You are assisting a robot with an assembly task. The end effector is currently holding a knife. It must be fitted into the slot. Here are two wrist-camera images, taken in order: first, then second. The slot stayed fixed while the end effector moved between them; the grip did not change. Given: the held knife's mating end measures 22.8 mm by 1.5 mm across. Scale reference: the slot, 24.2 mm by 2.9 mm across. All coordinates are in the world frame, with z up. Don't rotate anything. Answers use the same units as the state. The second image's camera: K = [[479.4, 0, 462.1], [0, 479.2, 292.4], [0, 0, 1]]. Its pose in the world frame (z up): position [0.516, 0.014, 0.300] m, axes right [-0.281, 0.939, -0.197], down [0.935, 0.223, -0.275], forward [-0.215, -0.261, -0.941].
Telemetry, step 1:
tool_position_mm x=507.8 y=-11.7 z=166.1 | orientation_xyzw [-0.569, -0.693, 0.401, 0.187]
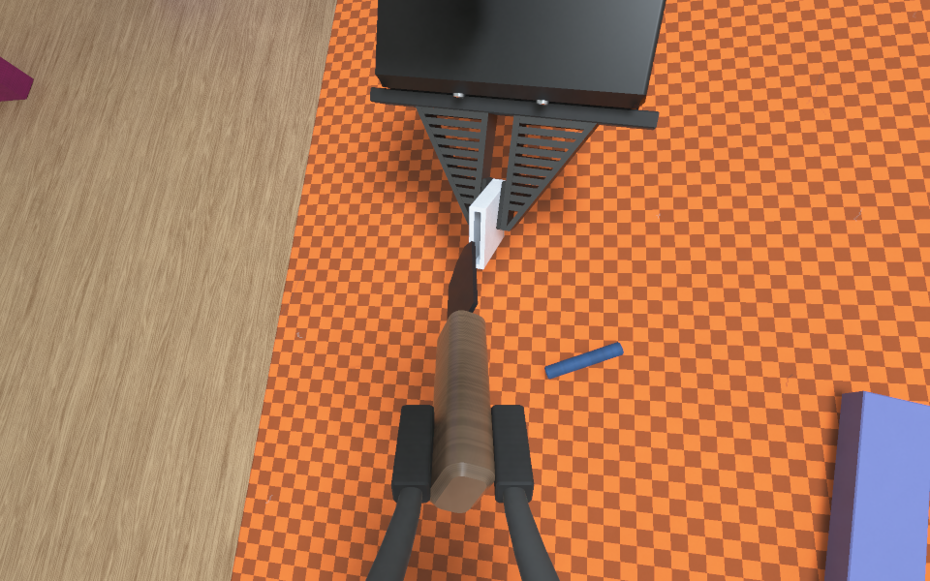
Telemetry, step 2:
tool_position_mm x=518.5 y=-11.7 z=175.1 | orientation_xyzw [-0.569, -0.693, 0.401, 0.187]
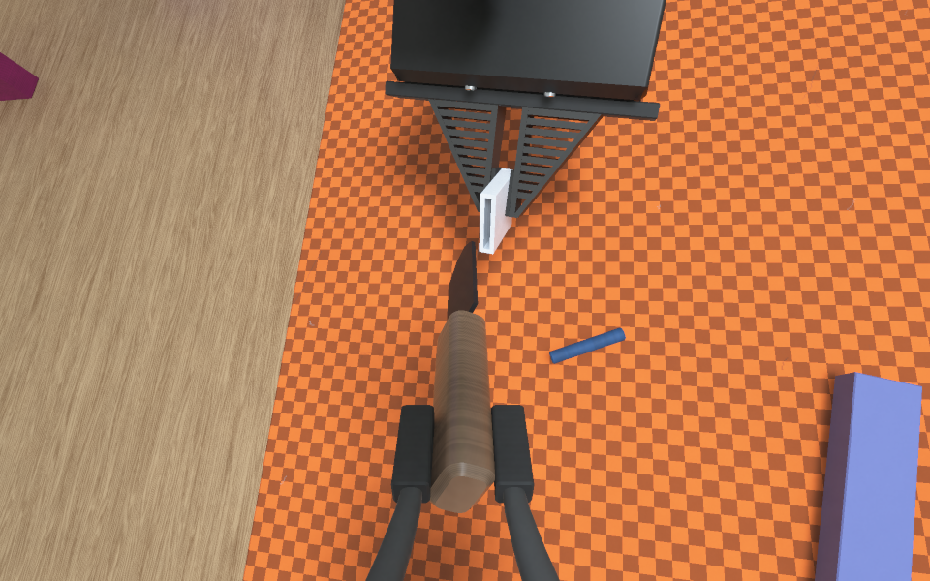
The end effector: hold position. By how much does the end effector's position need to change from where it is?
x=0.0 y=0.0 z=0.0

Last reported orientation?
[-0.569, -0.693, 0.401, 0.187]

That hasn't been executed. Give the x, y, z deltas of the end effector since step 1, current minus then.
x=10.7 y=0.0 z=9.0

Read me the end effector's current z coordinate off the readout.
175.1
